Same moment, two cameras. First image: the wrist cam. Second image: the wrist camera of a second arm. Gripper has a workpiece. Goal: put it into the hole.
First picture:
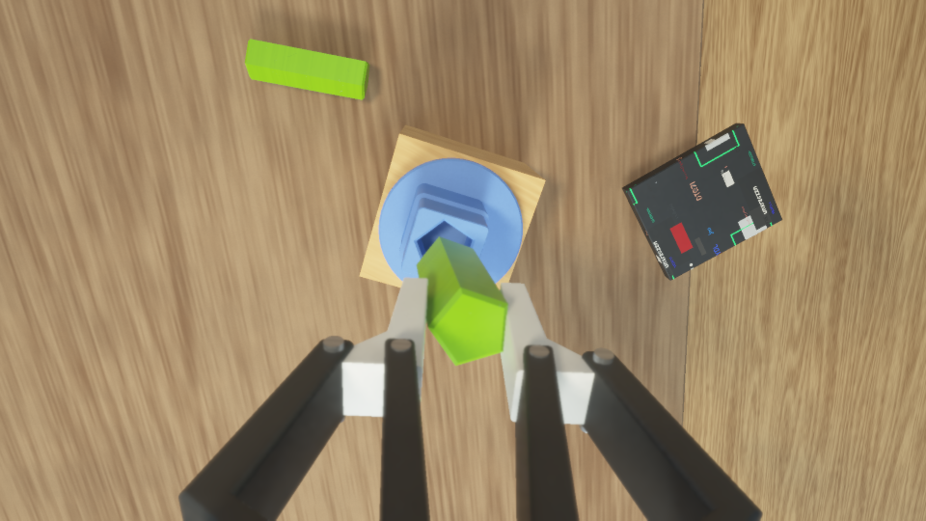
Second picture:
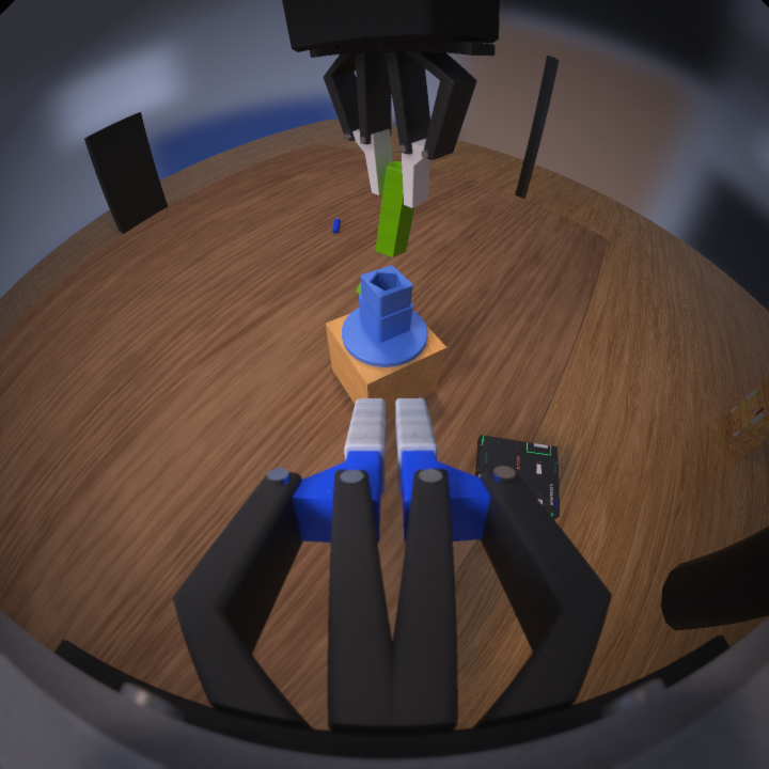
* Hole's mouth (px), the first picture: x=444, y=249
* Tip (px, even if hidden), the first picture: x=446, y=264
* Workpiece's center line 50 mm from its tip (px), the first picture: x=464, y=310
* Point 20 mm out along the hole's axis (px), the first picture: x=446, y=264
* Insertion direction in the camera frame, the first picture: [-0.06, -0.30, 0.95]
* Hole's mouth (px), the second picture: x=386, y=279
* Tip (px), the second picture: x=389, y=249
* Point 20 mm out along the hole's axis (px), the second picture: x=387, y=258
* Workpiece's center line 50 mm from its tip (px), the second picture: x=400, y=186
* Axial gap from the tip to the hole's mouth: 26.4 mm
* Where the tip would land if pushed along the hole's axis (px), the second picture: x=388, y=278
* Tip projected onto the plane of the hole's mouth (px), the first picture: x=445, y=245
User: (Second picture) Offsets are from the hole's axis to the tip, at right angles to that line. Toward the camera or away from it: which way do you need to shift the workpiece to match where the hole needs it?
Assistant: Toward
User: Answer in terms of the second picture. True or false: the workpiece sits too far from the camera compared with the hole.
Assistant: True
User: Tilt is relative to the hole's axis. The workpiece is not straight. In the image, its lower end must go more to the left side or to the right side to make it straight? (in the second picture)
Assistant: right
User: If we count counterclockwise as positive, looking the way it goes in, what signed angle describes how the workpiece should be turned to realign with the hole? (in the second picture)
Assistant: -14°
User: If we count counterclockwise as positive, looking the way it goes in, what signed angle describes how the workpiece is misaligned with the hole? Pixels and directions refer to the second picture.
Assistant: 14°
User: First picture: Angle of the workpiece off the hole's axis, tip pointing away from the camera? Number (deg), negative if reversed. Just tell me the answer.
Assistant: 2
